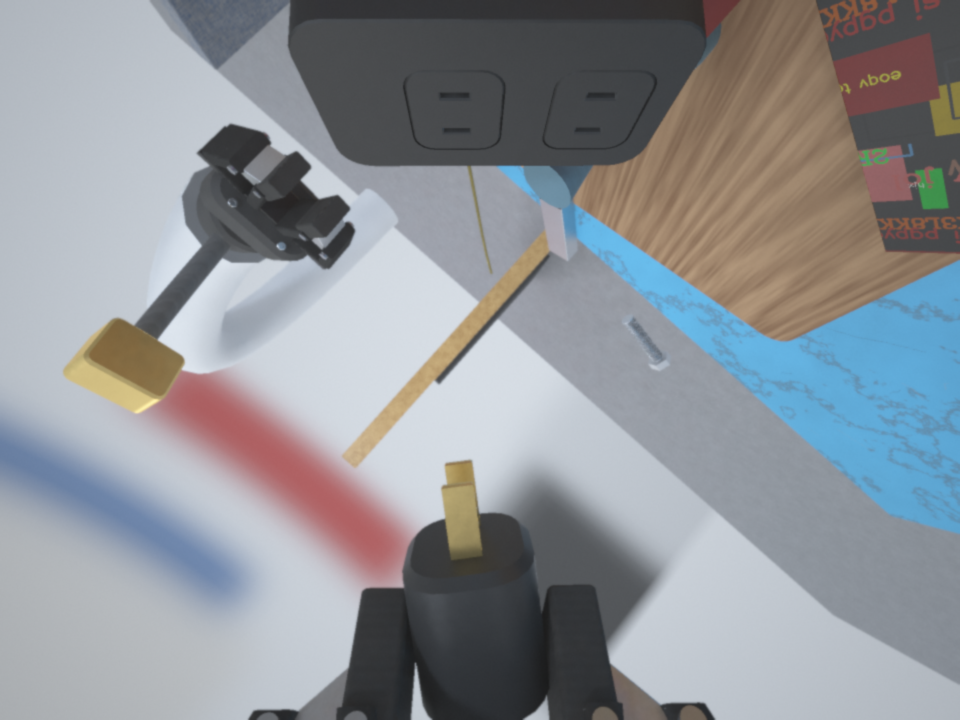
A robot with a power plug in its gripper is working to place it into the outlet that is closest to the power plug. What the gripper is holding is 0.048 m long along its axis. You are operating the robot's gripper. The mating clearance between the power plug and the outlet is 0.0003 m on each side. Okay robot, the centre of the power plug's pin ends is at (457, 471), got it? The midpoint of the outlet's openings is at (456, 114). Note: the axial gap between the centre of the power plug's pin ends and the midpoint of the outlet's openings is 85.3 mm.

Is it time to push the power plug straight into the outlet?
Not yet. Swing the power plug's rear end 7 degrees left and 15 degrees toward the camera, pivoting on its tip. Shift the power plug 4.1 mm away from the camera. Then push it straight in.
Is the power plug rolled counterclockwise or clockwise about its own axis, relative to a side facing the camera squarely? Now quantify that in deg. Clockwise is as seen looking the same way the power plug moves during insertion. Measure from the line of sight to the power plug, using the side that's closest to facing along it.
counterclockwise, 4 degrees
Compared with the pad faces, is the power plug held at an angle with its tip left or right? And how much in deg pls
left, 7 degrees
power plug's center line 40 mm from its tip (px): (481, 643)
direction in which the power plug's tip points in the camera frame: [-0.13, -0.98, -0.13]
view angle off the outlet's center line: 54 degrees
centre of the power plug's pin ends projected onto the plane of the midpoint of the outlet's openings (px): (455, 103)
